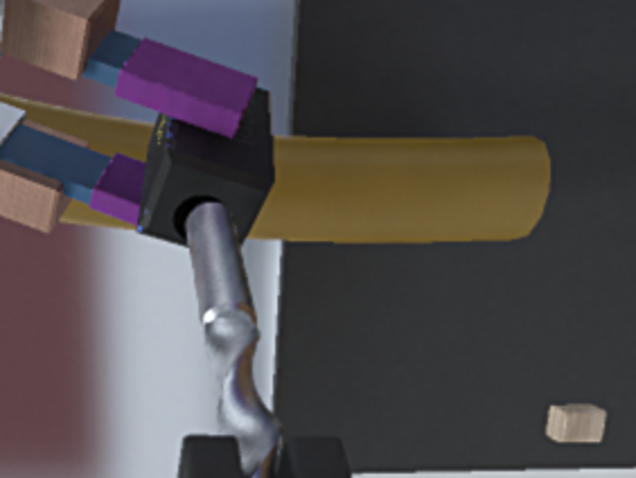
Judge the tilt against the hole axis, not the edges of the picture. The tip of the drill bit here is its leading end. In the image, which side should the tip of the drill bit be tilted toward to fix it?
Right
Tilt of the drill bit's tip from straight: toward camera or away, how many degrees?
Away, 7°
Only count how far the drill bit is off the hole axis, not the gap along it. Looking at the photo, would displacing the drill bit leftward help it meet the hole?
Yes
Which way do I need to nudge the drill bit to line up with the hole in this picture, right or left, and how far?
Left, 2.3 mm
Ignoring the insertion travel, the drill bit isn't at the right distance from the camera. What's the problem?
It's too close to the camera.
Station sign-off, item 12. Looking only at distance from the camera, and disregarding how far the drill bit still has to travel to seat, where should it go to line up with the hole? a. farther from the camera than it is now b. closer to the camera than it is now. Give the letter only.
a
